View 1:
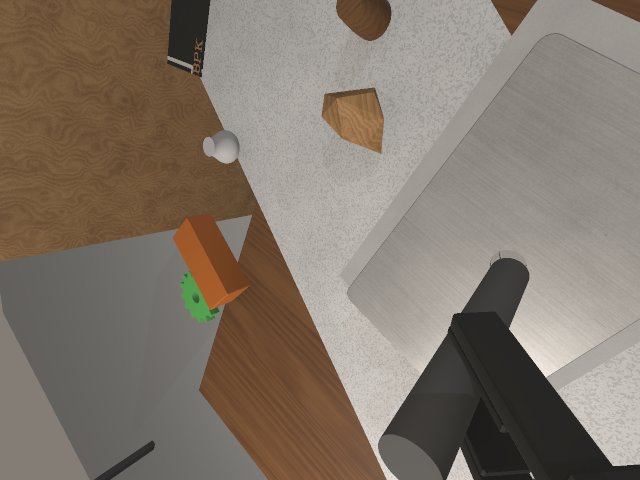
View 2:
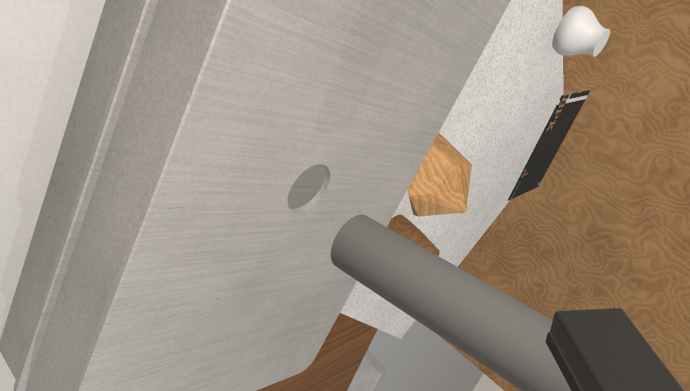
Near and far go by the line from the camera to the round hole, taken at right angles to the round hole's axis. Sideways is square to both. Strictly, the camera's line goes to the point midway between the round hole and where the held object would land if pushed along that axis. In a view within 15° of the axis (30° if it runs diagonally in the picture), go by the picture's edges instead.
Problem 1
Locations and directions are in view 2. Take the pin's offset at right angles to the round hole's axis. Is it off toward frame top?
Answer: No
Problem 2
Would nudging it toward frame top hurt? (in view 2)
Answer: No
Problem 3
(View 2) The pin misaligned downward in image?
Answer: Yes
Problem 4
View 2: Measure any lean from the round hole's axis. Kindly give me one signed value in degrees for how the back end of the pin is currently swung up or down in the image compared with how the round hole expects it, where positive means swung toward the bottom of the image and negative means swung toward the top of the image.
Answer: -7°
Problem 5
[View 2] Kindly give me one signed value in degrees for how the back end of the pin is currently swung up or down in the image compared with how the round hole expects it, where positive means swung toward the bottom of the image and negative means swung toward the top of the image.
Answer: -7°
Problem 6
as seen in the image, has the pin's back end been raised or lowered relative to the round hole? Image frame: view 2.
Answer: it's been raised.
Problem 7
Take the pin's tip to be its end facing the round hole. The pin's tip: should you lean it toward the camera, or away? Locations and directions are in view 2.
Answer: toward
